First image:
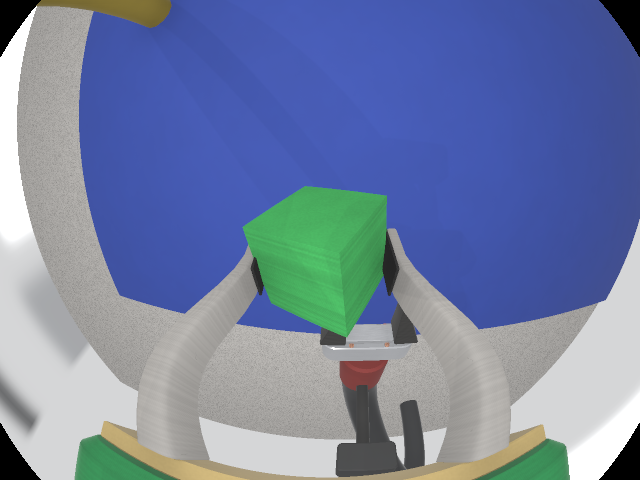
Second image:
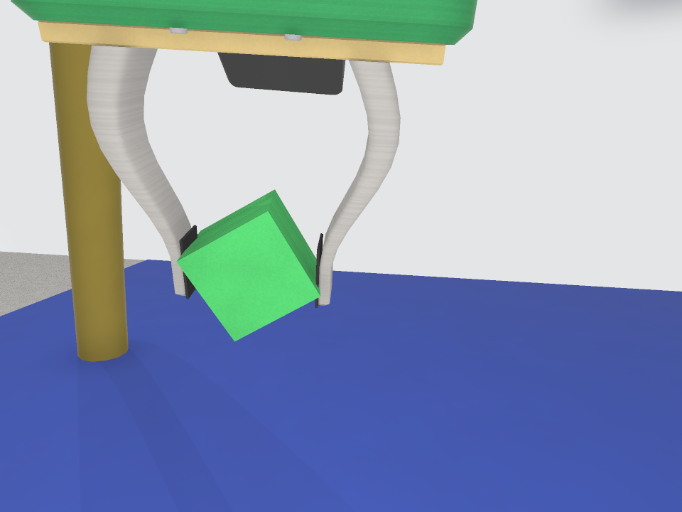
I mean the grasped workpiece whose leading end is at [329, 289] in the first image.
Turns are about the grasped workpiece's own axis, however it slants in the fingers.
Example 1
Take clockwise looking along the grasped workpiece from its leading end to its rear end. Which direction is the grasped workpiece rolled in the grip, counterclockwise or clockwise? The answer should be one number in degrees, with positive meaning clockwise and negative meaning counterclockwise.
-31.4
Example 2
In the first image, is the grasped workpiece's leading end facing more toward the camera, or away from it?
Away
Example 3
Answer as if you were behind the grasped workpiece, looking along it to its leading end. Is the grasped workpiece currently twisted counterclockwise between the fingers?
No
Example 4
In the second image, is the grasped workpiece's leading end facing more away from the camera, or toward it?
Toward
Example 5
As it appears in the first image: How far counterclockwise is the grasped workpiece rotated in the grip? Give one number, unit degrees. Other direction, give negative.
-31.4
